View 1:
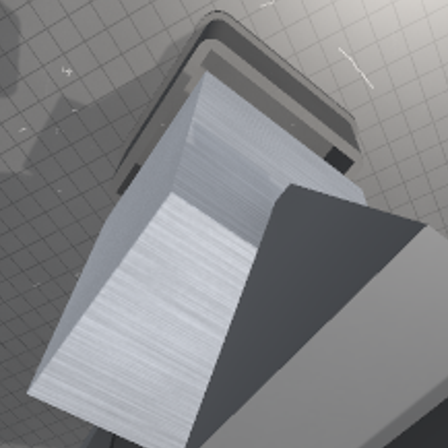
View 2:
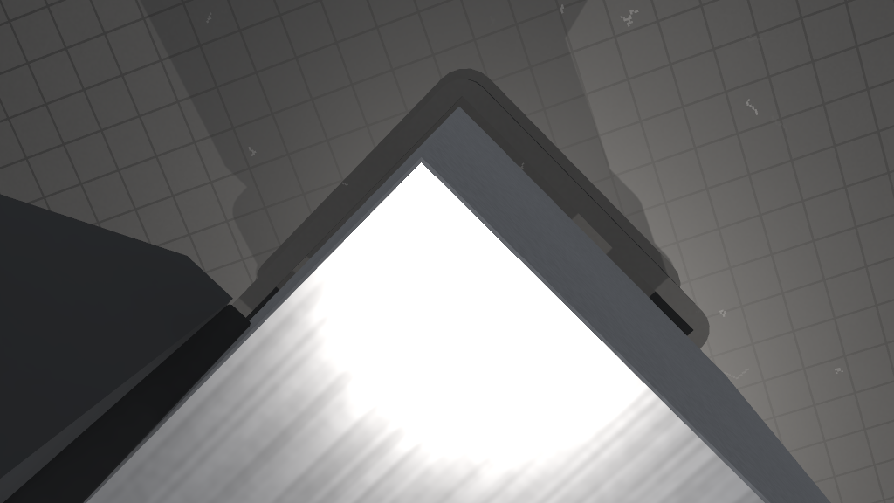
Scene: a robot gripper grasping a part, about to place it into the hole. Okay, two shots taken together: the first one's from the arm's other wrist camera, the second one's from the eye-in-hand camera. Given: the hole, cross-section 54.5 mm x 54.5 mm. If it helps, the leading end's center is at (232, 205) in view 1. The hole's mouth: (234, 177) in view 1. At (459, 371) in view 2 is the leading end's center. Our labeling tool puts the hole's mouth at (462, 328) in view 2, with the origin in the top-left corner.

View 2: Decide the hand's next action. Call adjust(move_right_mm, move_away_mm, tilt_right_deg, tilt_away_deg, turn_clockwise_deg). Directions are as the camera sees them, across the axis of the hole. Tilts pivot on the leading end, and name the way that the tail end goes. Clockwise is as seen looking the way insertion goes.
adjust(-0.1, -0.2, 0, 0, 0)
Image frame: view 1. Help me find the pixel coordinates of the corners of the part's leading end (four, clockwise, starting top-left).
(206, 70), (361, 189), (251, 309), (105, 221)
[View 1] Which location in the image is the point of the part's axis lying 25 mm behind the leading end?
(228, 248)
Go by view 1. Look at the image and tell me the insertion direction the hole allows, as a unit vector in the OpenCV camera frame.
[-0.02, -0.59, 0.81]
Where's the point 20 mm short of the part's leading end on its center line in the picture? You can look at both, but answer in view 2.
(455, 429)
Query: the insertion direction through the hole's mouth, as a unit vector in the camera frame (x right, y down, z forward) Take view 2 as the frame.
[0.04, -0.21, 0.98]
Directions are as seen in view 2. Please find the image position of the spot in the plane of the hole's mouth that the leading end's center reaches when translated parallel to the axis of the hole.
(462, 329)
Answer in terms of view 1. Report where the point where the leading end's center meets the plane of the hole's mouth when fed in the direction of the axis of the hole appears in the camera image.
(234, 177)
